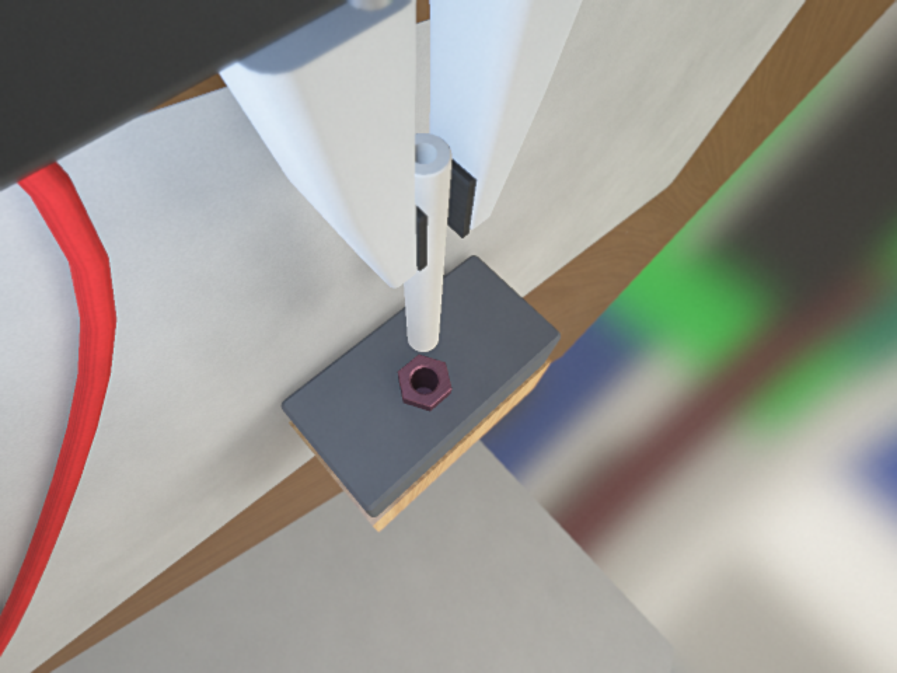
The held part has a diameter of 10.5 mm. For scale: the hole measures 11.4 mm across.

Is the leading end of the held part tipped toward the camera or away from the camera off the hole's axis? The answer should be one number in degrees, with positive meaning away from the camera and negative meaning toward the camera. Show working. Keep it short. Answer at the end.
If it were straight, the held part would be seen about 24° from end-on
It's seen about 23° from end-on
Its back end leans 24 - 23 = 1° toward the camera, so its leading end points away from the camera
Answer: 1
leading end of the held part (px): (423, 337)
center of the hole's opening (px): (424, 379)
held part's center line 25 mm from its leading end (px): (423, 304)
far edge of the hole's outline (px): (425, 366)
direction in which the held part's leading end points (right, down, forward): [-0.03, 0.39, 0.92]
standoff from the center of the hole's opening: 41.5 mm
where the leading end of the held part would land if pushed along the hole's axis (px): (421, 378)
